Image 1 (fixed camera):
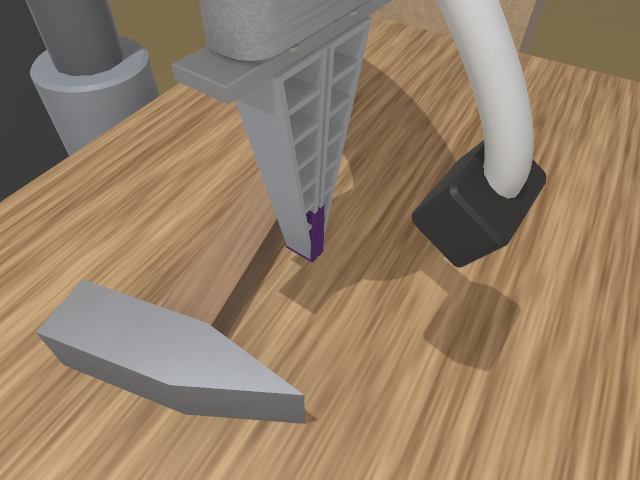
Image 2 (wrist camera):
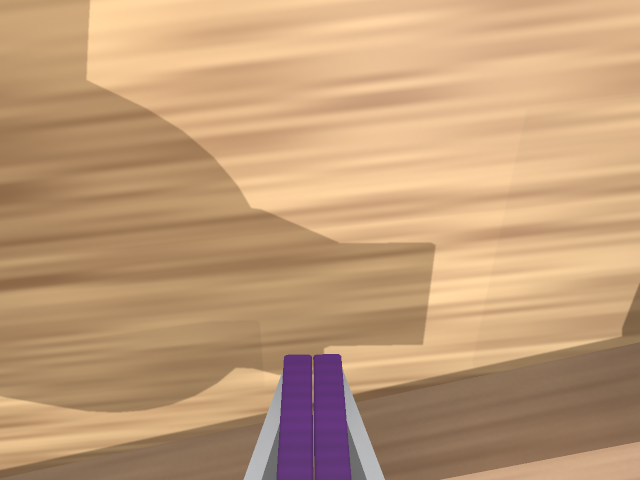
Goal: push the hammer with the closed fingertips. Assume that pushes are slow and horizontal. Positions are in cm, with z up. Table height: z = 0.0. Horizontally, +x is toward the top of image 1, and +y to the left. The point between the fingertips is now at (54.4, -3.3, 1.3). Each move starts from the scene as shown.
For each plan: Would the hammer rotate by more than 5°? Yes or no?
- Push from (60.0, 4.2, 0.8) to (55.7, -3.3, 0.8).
Yes
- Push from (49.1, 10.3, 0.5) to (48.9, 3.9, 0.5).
No
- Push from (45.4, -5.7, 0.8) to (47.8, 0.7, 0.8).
Yes
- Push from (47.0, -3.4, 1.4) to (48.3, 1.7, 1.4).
Yes
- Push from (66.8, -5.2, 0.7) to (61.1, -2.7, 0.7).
No
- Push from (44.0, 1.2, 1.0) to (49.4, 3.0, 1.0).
No
